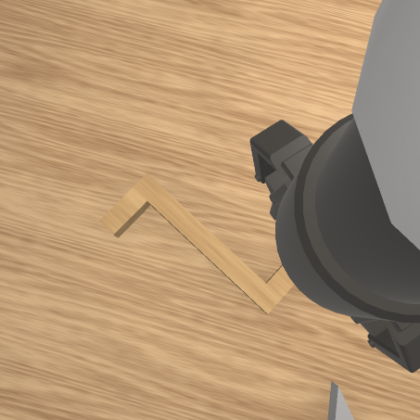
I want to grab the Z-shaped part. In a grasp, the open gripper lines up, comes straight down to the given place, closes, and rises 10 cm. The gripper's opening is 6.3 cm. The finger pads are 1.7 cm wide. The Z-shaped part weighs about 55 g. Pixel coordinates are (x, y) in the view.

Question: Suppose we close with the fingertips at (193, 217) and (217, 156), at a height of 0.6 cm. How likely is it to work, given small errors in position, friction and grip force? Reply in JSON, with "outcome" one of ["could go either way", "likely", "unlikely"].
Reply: {"outcome": "unlikely"}
